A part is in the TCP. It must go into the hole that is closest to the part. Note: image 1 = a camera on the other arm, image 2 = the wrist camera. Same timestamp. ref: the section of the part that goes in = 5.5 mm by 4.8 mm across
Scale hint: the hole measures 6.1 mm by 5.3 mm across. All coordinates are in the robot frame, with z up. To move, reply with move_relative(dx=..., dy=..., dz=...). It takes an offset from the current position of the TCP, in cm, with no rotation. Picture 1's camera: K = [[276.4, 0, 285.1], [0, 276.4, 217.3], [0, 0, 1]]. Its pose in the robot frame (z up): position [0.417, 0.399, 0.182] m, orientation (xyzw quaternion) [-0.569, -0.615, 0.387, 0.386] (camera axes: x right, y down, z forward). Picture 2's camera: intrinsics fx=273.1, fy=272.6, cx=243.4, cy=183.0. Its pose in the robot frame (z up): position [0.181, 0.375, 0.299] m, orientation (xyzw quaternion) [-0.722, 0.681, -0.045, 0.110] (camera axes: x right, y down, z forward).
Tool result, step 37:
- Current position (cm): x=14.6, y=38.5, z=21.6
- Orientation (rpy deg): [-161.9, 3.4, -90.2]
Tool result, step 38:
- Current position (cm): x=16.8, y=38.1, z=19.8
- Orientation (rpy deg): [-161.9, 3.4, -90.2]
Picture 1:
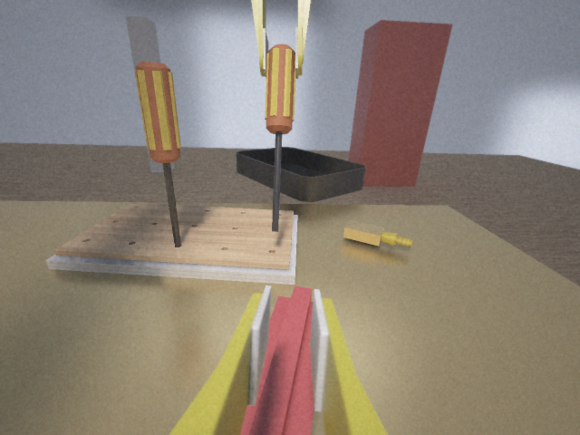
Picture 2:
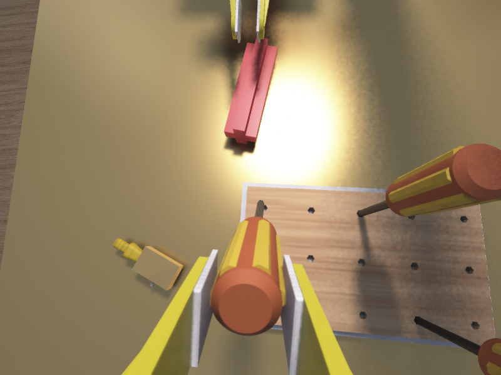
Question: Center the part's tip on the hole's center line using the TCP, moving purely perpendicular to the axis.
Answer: move_relative(dx=-0.1, dy=-0.2, dz=0.0)
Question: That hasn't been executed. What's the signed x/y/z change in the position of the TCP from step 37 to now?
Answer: x=2.2, y=-0.4, z=-1.8
